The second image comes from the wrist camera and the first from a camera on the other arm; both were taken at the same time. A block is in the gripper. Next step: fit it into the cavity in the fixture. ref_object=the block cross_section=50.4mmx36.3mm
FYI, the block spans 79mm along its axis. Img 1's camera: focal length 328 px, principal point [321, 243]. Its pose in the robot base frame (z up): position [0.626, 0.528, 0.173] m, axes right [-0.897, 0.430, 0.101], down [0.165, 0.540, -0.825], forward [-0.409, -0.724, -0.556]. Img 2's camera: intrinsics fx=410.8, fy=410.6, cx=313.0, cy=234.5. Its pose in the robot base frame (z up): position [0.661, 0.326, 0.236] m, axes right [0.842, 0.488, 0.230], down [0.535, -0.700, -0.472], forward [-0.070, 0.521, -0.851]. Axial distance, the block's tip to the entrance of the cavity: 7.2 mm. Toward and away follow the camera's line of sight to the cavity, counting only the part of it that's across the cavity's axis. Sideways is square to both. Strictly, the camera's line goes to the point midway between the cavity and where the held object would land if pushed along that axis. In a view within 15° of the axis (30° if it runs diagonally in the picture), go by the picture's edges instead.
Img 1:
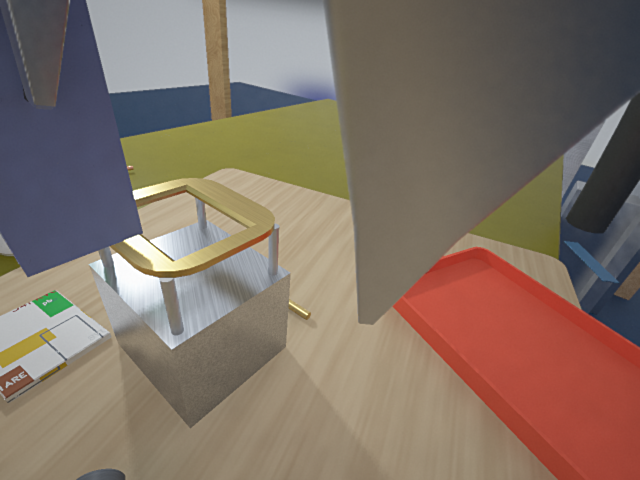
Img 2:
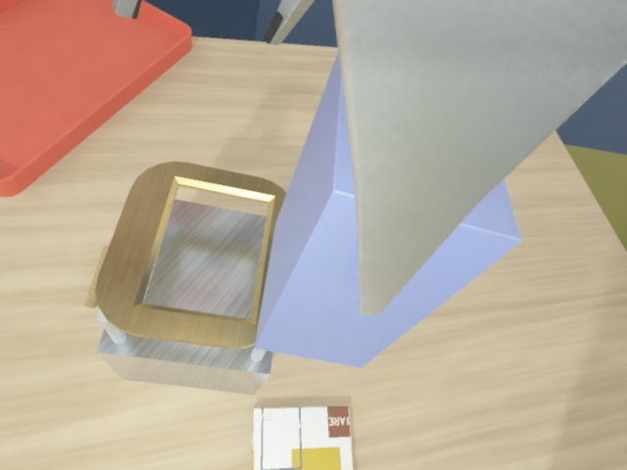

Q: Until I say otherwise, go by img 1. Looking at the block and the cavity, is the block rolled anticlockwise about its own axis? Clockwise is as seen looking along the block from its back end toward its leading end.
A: No
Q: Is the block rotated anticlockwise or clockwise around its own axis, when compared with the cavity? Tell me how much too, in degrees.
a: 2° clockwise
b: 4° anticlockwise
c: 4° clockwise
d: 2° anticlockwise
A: a
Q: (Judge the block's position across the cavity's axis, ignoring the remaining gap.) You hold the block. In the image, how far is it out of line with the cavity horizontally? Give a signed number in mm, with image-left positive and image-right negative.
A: +42.0 mm
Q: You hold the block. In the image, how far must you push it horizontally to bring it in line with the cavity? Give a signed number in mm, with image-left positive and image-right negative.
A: -42.0 mm
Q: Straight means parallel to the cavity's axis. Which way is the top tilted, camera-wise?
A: Toward the camera.
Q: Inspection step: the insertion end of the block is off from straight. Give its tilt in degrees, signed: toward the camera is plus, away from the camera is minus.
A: -6°
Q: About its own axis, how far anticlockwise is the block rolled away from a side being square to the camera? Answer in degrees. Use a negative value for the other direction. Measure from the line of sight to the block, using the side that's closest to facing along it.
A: 8
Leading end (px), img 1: [62, 219]
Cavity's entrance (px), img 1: [181, 216]
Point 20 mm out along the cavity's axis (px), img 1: [174, 175]
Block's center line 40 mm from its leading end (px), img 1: [17, 114]
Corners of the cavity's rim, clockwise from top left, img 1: [111, 208], [185, 186], [250, 224], [174, 257]
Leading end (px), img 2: [315, 290]
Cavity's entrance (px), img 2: [212, 245]
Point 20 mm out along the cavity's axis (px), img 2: [213, 218]
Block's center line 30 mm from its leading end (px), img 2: [343, 246]
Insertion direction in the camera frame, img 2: [-0.23, 0.47, 0.85]
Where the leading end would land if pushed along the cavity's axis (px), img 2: [310, 297]
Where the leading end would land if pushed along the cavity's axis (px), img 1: [69, 235]
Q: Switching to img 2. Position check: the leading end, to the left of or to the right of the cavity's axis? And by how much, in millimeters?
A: Right, 41.0 mm
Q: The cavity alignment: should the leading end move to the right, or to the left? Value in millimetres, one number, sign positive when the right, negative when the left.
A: -41.0
